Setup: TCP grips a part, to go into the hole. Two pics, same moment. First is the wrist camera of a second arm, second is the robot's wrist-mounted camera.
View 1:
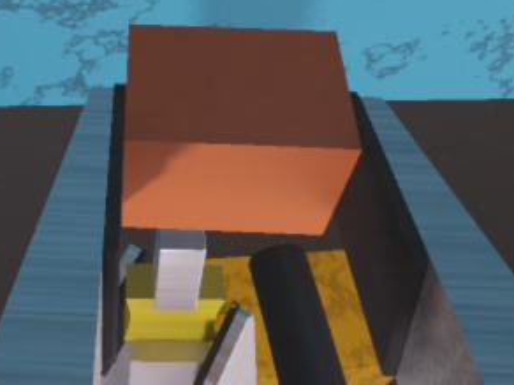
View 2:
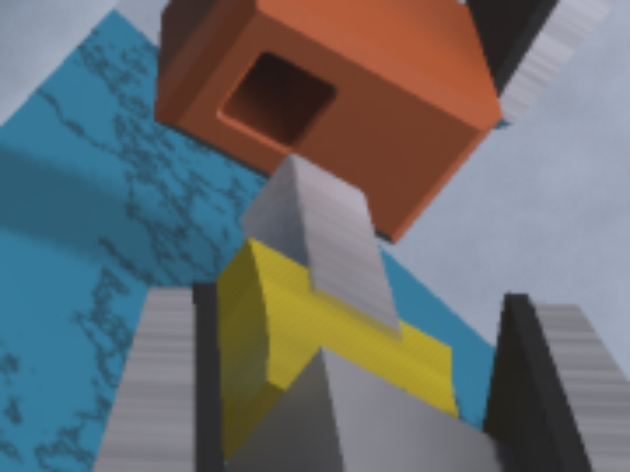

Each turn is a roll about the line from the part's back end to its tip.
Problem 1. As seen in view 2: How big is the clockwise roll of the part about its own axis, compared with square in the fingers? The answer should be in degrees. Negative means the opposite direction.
30
